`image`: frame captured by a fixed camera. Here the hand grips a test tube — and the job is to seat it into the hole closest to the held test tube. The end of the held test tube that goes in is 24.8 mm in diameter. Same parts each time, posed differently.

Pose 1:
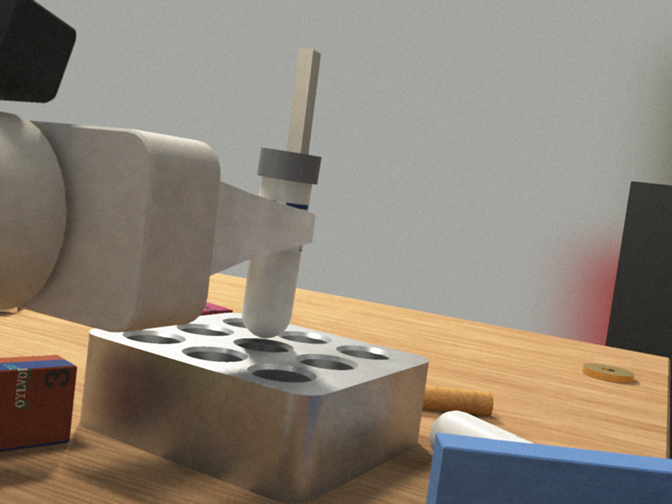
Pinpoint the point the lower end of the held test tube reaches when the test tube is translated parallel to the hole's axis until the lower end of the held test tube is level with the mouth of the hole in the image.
[262, 341]

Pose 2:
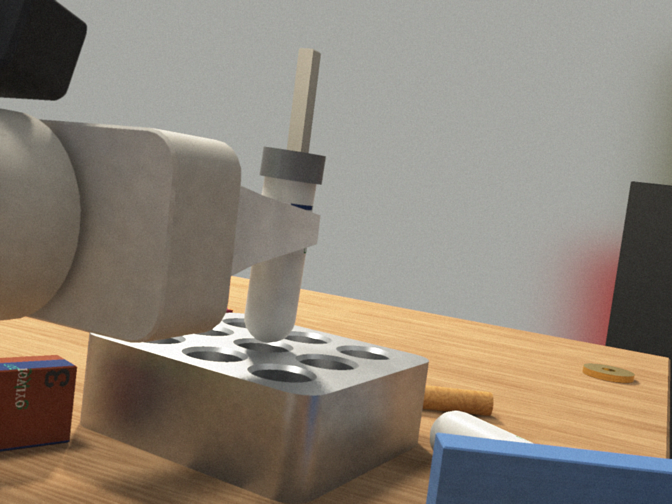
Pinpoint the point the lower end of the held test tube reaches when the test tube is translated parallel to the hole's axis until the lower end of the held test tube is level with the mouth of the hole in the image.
[265, 346]

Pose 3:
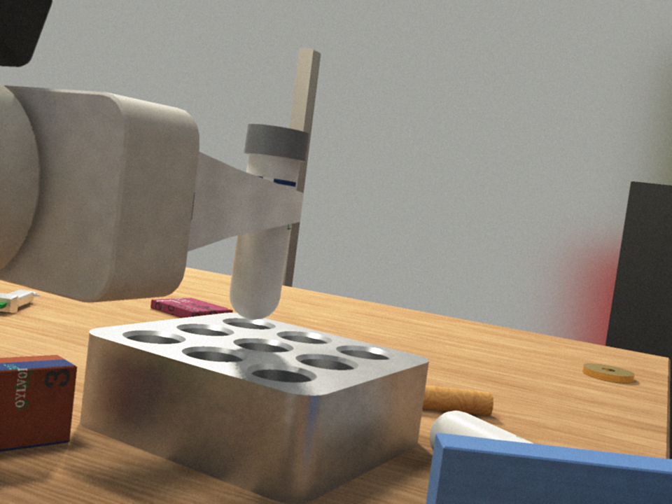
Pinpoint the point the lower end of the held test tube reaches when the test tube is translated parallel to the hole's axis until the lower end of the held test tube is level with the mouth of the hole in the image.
[248, 343]

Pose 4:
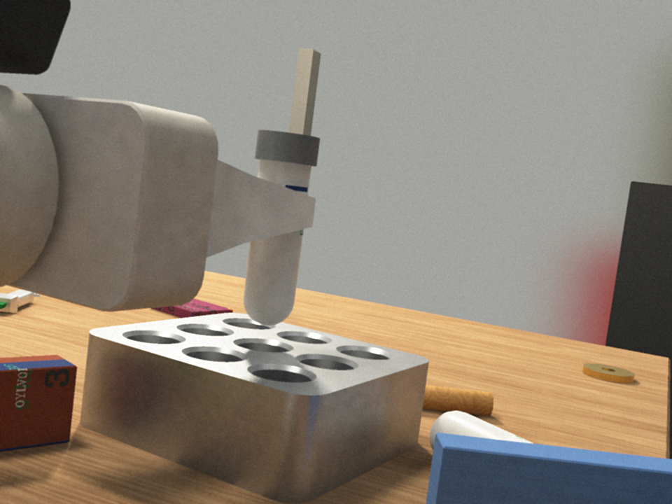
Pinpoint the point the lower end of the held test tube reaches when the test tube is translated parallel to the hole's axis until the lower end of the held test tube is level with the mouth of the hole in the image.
[263, 344]

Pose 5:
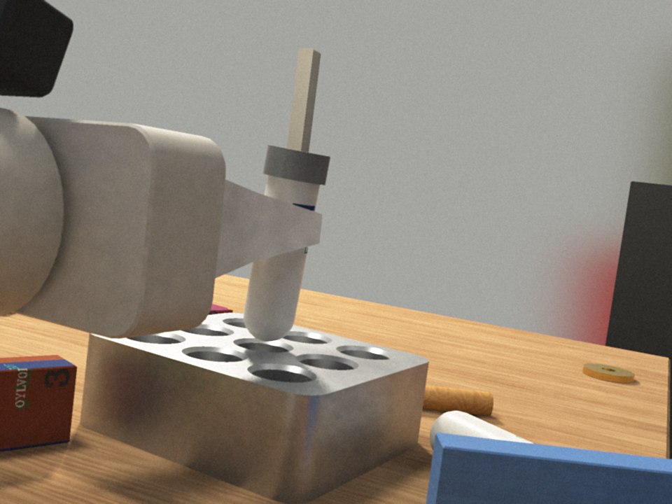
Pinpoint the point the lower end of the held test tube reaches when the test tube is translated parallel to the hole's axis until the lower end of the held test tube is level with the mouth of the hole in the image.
[264, 346]

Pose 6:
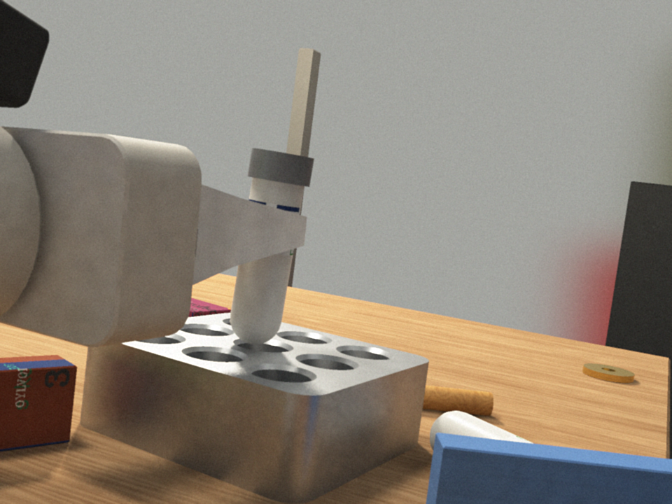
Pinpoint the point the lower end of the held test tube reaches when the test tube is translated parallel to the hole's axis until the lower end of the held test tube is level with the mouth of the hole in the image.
[251, 344]

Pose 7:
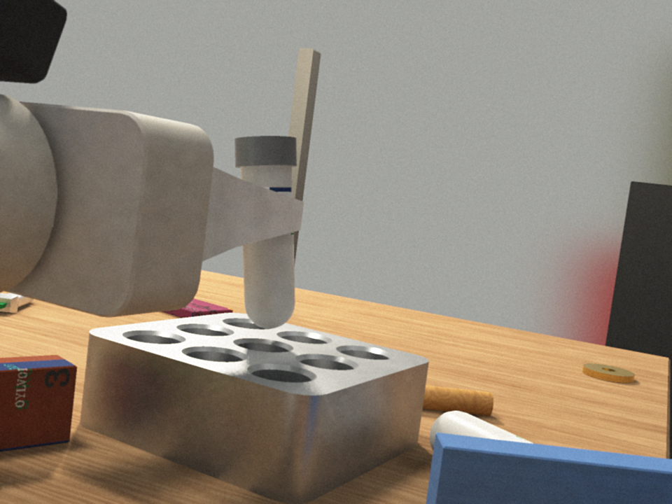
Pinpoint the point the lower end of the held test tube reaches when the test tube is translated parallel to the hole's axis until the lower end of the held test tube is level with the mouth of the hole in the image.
[268, 343]
